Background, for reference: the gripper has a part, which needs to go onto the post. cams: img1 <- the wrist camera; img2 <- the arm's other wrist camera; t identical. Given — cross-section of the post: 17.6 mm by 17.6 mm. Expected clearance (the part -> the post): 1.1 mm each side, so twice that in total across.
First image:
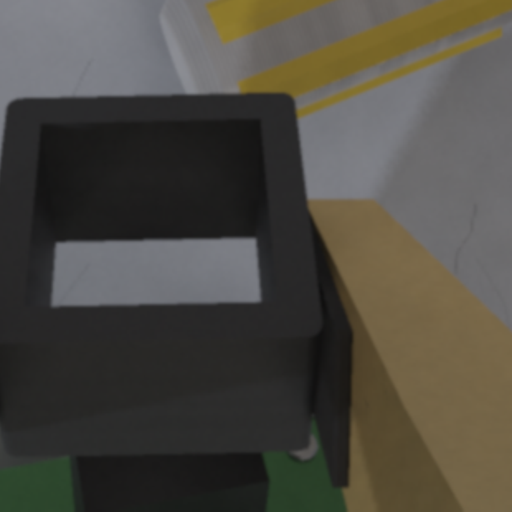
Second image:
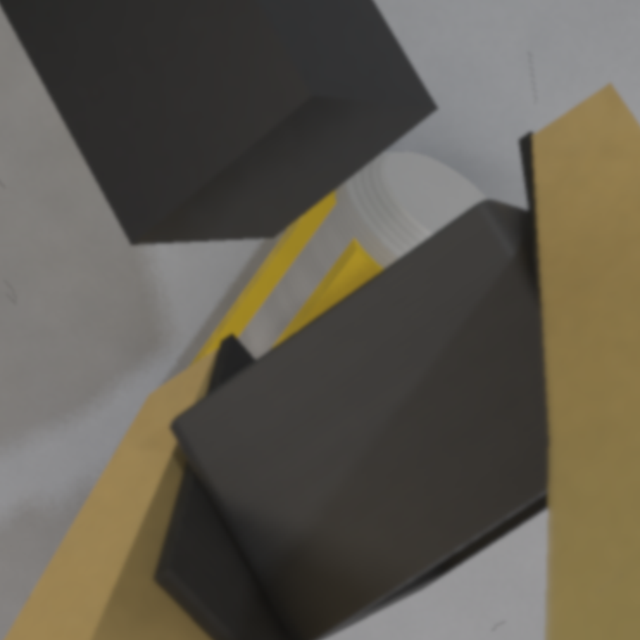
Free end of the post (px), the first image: (160, 414)
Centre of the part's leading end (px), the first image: (156, 324)
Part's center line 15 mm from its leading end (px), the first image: (151, 221)
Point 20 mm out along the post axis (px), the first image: (160, 294)
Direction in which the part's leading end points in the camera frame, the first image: [0.02, 0.75, 0.66]
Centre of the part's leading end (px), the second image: (389, 316)
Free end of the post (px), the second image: (291, 174)
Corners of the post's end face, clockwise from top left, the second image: (130, 245), (312, 95), (438, 108), (273, 238)
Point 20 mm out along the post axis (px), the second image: (429, 416)
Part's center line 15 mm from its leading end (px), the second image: (500, 496)
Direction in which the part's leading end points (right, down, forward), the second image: [-0.53, -0.83, 0.16]
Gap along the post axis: 12 mm
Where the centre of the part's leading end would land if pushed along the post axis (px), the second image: (307, 174)
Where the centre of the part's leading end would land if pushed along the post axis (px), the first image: (156, 394)
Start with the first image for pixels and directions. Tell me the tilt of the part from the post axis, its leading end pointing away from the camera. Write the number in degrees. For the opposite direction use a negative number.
-1.1
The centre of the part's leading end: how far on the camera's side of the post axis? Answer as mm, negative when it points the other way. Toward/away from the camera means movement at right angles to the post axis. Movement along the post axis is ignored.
-2
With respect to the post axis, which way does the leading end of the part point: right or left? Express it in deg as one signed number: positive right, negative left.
+1.5
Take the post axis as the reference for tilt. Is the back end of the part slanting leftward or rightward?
It slants leftward.
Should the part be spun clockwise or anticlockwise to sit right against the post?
anticlockwise
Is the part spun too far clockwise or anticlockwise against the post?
clockwise
